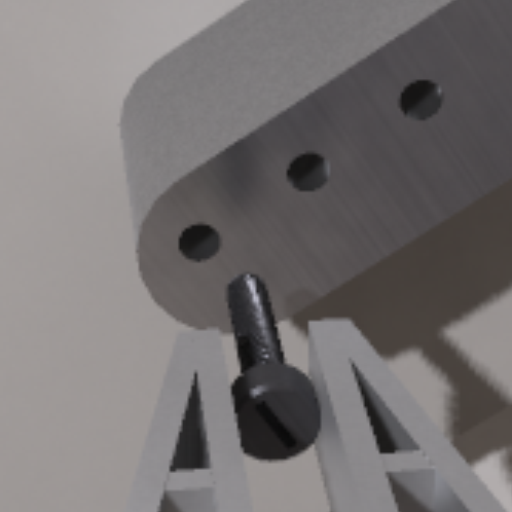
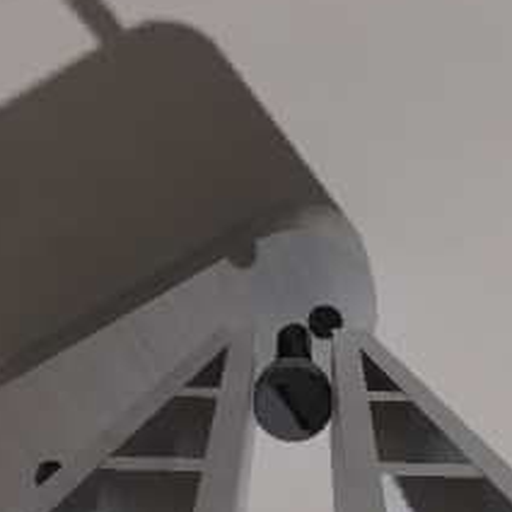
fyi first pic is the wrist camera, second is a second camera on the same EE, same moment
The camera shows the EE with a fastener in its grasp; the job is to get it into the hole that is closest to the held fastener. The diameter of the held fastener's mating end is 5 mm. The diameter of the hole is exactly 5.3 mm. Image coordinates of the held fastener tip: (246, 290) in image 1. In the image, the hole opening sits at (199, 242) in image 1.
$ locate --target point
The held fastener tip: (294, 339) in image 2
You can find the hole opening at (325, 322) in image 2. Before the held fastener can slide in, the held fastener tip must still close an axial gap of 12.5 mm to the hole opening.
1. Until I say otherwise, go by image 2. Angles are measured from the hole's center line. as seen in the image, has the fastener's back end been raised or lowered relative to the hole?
it's been lowered.
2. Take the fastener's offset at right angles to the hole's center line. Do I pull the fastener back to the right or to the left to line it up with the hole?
right
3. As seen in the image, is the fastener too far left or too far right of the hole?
Too far left
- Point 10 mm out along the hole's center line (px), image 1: (207, 282)
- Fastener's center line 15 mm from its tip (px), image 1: (260, 354)
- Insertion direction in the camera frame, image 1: [-0.10, -0.47, 0.88]
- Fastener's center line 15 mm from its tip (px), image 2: (293, 370)
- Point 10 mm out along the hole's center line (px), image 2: (325, 337)
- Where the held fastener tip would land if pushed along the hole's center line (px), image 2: (296, 321)
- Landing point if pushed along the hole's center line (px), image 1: (234, 240)
